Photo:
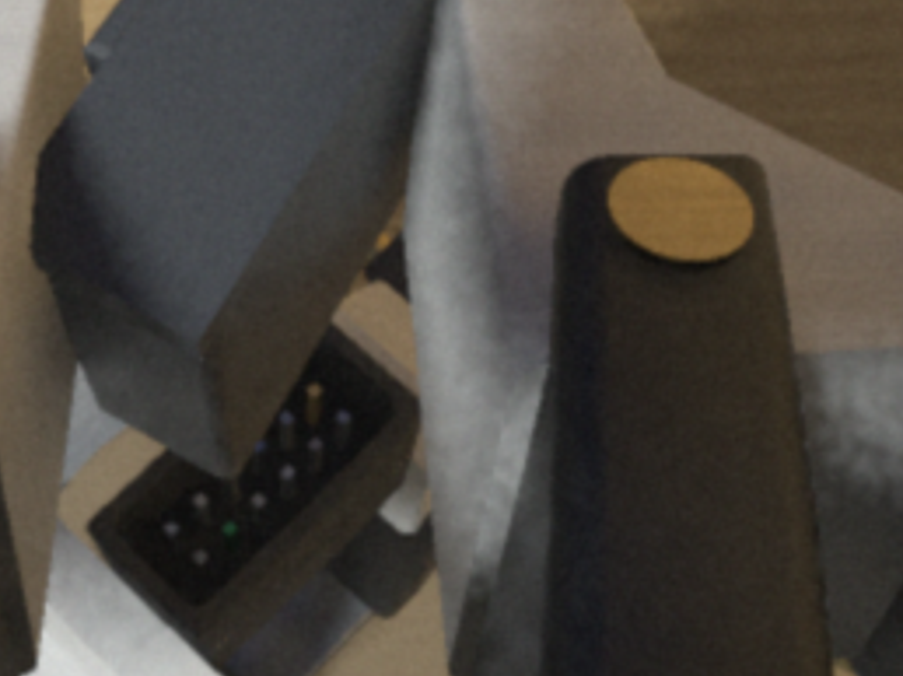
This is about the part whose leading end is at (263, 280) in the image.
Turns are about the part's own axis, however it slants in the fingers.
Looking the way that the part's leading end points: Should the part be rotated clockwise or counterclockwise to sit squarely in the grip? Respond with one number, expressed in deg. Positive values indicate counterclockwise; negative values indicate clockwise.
29
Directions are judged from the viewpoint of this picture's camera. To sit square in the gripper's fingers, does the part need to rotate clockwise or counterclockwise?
counterclockwise
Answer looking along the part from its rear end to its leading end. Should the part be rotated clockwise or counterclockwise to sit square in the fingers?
counterclockwise
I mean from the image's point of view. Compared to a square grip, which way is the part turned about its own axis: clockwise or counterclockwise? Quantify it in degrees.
clockwise, 29°
